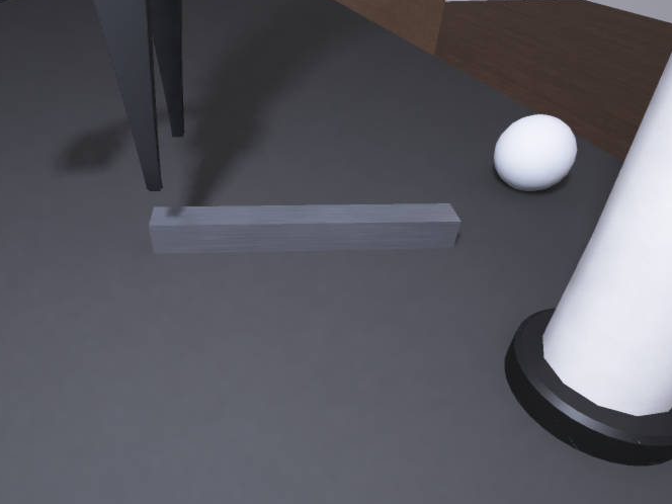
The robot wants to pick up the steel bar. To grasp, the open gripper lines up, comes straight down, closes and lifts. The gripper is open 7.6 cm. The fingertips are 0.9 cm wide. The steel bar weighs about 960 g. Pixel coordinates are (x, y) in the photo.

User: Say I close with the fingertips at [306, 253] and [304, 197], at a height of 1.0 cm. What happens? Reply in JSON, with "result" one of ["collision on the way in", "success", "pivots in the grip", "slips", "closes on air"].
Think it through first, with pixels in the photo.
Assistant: Way in: clear.
The fingers overlap it by 1.3 cm from their tips.
Width at the pads: 2.4 cm
Once gripped, the pads press on it head-on.
Weight: about 960 g
Center of mass: [305, 227], 0.0 cm horizontally from the middle of where it's gripped
The pads can hold that.
Answer: {"result": "success"}
